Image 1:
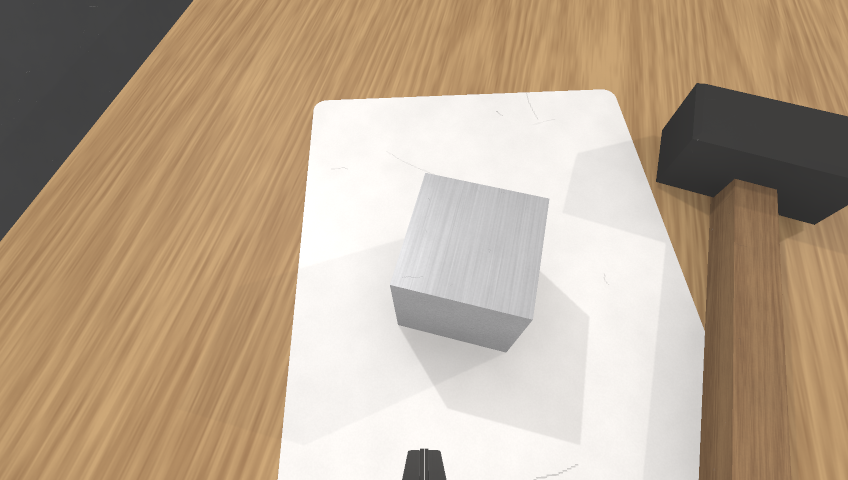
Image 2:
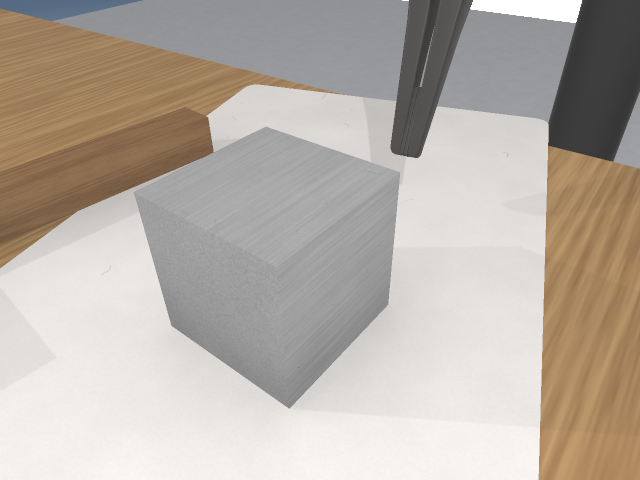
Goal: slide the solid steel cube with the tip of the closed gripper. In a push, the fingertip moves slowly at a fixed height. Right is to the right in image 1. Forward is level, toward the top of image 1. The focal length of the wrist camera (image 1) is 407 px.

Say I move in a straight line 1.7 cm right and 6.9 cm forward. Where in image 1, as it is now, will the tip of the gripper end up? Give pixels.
(460, 289)

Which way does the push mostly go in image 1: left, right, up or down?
up

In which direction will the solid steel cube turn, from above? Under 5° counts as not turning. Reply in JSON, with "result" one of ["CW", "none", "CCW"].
{"result": "none"}

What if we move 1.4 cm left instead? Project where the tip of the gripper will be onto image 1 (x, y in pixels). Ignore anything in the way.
(388, 457)
